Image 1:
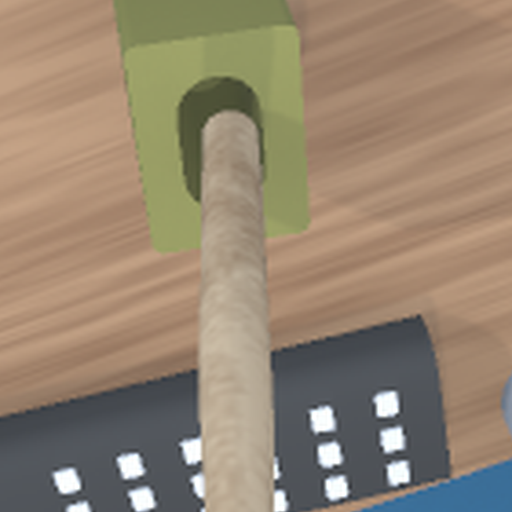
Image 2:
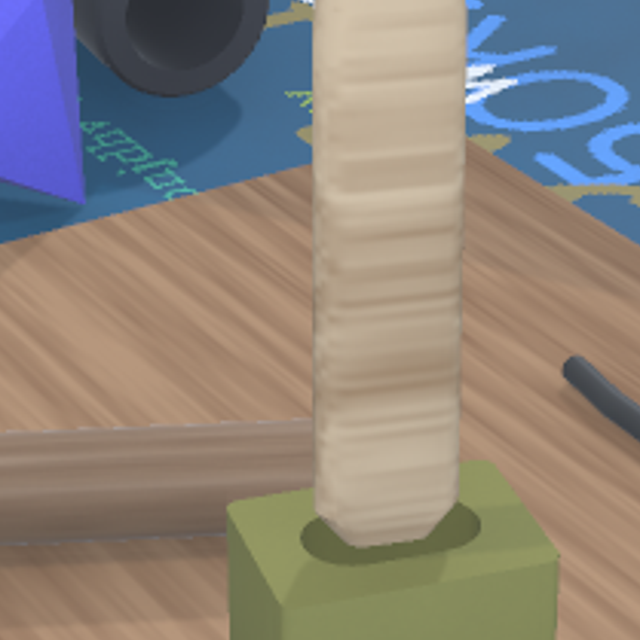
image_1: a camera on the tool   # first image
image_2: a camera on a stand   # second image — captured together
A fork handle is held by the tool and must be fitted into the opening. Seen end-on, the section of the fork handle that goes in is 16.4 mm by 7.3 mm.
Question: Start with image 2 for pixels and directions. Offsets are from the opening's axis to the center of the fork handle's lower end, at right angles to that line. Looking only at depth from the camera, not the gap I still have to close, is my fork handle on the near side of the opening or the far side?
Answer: It's on the near side.
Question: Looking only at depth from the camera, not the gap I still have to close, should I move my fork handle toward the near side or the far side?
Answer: Toward the far side.
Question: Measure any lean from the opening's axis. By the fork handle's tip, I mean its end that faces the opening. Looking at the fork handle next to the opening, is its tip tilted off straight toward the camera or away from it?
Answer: Its tip is tilted off toward the camera.
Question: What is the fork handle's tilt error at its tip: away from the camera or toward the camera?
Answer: The tip is off by 7° toward the camera.
